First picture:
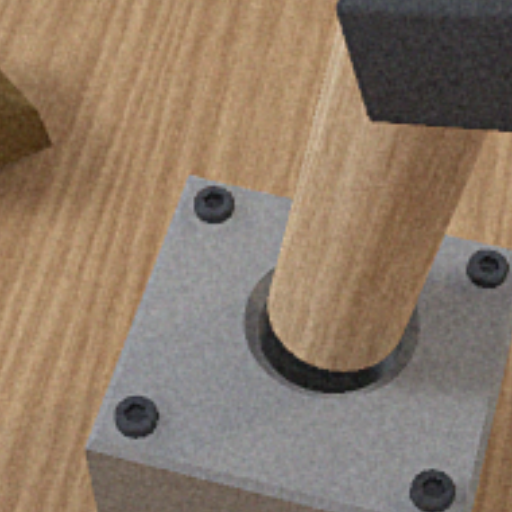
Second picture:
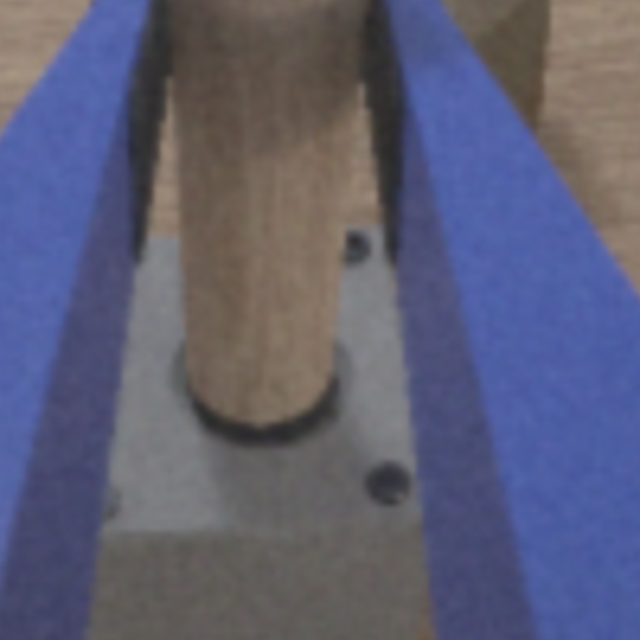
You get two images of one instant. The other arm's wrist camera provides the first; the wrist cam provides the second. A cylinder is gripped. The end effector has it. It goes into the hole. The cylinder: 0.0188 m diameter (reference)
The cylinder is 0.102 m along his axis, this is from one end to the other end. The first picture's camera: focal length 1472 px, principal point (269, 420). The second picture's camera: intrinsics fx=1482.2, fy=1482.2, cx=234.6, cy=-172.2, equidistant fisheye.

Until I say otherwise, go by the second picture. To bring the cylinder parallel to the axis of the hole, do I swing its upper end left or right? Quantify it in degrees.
1° left
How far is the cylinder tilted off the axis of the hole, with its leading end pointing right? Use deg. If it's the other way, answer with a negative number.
-1
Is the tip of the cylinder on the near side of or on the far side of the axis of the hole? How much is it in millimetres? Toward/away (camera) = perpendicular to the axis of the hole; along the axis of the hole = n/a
0 mm
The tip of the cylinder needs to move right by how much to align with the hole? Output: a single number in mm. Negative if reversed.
0
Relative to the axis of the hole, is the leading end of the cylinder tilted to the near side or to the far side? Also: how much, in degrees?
7° to the far side
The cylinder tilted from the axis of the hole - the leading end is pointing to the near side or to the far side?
far side
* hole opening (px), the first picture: (331, 322)
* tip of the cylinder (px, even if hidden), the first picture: (334, 317)
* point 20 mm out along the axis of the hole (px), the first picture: (340, 236)
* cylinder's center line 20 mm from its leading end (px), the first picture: (362, 235)
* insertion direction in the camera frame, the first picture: [-0.02, 0.48, 0.88]
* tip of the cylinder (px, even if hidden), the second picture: (258, 368)
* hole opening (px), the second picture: (262, 375)
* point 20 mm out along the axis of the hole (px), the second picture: (262, 279)
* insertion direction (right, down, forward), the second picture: [0.01, 0.84, 0.54]
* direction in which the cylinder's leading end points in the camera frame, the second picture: [0.00, 0.77, 0.64]
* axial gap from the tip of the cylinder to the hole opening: 2 mm
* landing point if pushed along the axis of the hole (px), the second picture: (258, 377)
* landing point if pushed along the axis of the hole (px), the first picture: (333, 326)
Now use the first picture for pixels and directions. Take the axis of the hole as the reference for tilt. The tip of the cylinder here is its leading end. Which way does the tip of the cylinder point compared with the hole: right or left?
Left
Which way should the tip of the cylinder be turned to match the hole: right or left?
Right
